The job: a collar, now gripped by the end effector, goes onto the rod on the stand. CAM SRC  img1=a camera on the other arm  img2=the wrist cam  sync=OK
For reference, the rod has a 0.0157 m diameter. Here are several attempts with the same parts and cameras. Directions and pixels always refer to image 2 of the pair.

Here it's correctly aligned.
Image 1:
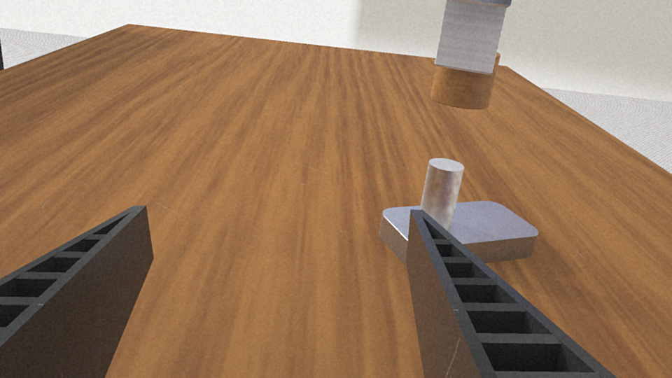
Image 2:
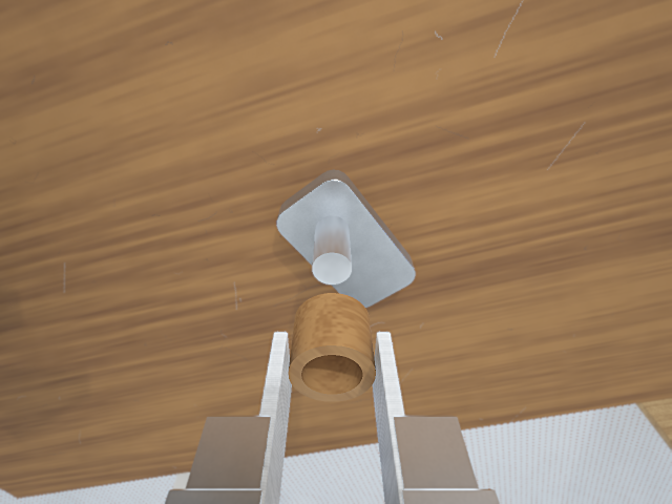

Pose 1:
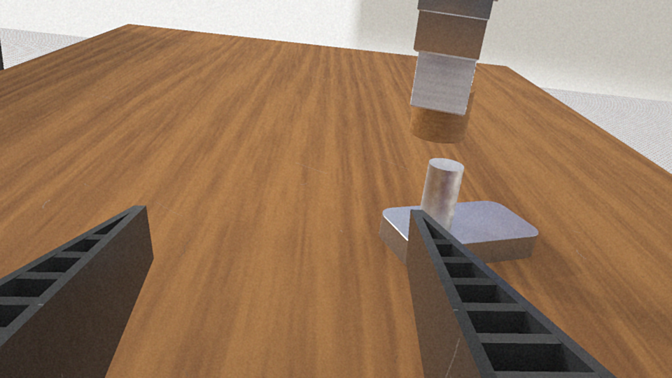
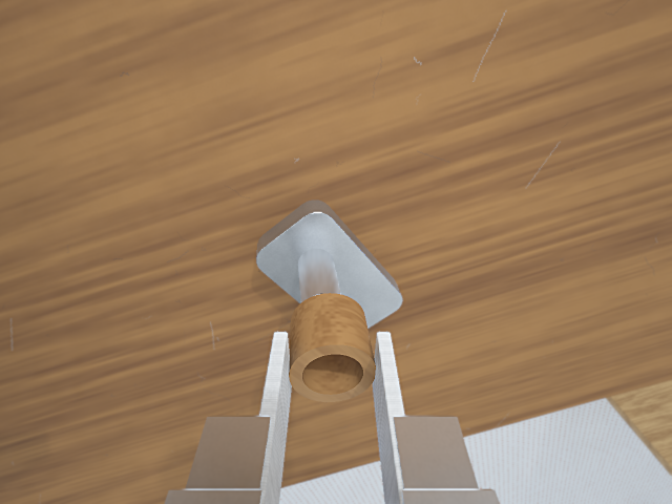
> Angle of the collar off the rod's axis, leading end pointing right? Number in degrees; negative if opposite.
+3.0
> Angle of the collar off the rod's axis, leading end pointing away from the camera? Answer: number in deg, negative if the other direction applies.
+0.7
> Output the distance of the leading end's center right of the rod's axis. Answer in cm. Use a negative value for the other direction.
+0.11
